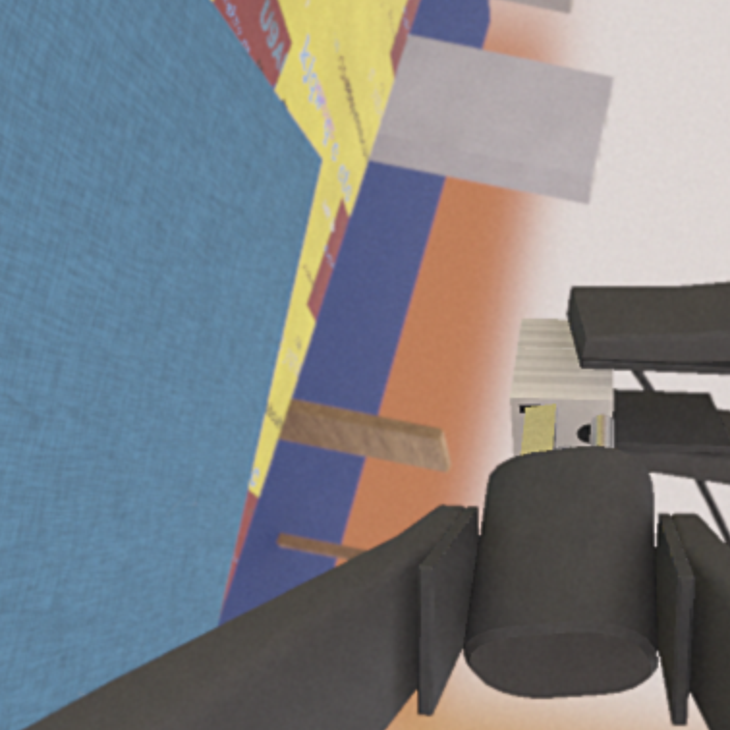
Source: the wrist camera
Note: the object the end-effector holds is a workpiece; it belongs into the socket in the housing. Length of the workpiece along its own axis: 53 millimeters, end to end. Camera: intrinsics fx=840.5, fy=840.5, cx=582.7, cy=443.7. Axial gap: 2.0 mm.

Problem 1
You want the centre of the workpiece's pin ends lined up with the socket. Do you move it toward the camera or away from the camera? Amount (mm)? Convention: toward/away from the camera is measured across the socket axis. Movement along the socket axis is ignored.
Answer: Away, 4.4 mm
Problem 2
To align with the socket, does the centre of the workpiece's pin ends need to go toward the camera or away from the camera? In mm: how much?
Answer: Away, 4.4 mm
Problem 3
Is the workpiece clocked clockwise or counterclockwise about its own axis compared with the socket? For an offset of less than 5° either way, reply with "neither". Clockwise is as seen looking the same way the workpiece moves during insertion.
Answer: Counterclockwise
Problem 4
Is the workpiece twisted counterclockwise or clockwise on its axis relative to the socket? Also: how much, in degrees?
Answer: Counterclockwise, 14°
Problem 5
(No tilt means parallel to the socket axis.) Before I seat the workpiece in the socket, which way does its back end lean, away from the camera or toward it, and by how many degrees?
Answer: Away from the camera, by 7 degrees.
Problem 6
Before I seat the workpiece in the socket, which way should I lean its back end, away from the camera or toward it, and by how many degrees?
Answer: Toward the camera, by 7 degrees.
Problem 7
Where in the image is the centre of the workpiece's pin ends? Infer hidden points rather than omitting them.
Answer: (574, 424)
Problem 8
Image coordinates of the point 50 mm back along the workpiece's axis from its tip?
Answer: (561, 648)
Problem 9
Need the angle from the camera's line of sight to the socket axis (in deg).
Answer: 42°
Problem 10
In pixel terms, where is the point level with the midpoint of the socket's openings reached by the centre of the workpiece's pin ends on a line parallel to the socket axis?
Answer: (574, 418)
